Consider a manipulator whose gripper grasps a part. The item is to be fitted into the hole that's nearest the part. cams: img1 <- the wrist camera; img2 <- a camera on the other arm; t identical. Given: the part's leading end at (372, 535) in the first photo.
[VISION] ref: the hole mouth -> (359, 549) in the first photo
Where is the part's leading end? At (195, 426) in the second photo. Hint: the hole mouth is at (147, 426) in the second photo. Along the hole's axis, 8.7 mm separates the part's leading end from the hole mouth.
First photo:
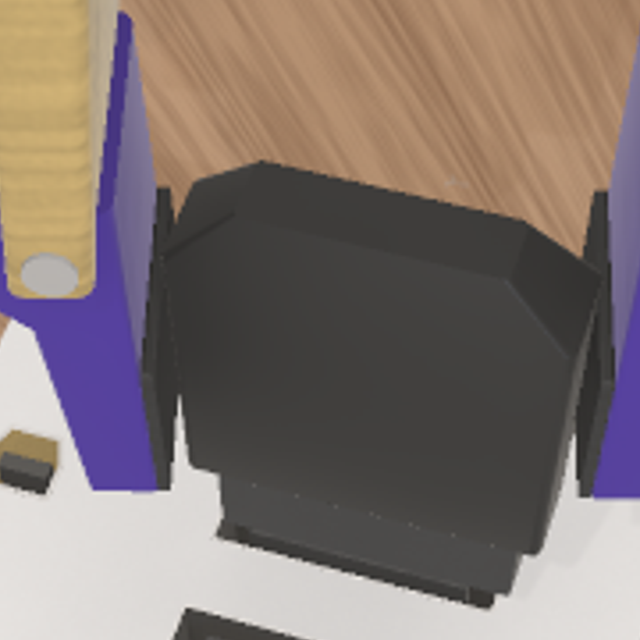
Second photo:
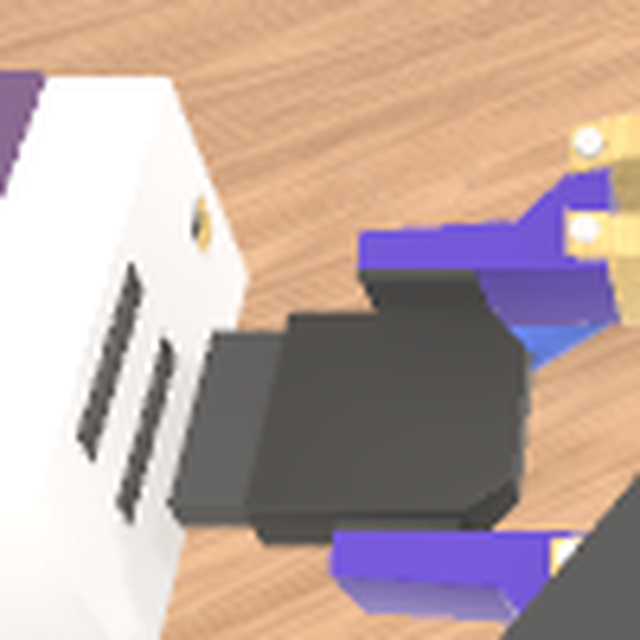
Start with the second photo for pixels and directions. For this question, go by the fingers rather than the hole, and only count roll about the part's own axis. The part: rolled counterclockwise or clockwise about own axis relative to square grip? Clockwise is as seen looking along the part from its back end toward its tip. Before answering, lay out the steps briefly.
Across its tip, its midline runs from (172, 517) to (216, 343)
Square in the fingers, that would run from (183, 530) to (207, 327)
So it's rolled about 16° clockwise
Answer: clockwise

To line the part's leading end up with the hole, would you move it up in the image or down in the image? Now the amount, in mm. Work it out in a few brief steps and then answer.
Tip at (195, 426), hole at (147, 426)
Gap along the axis ≈ 8.7 mm
Pushed straight in, it lands at (138, 427)
Its miss has a component of 0.4 px down in the image
Scale that way ≈ 6.5 px/mm
Offset = 0.4 / 6.5 = 0.1 mm
Answer: up, 0.1 mm

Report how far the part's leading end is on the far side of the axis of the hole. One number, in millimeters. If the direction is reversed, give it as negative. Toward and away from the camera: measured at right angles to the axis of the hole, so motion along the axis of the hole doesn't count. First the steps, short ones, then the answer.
The second photo: tip at (195, 426), hole at (147, 426)
The first photo: tip at (372, 535), hole at (359, 549)
Let g be the gap along the axis, d the offset away from the second photo's camera, and s the offset downward in the second photo
s ≈ 0.1 mm
In the second photo it looks 6.8 mm out along the axis: 0.93 g + 0.36 d = 6.8
In the first photo it looks 1.5 mm out along the axis: 0.53 g + 0.8 d + 0.29 s = 1.5
Solving: g = 8.9 mm, d = -4.0 mm
Answer: -4.0
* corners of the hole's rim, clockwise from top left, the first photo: (233, 490), (507, 562), (491, 611), (213, 537)
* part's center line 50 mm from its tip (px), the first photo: (380, 219)
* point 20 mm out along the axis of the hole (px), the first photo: (360, 448)
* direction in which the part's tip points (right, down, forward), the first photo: [0.04, 0.42, 0.91]
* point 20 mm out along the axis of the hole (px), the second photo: (277, 425)
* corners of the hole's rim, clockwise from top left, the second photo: (164, 329), (177, 356), (130, 529), (115, 504)
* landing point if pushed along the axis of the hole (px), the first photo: (371, 577)
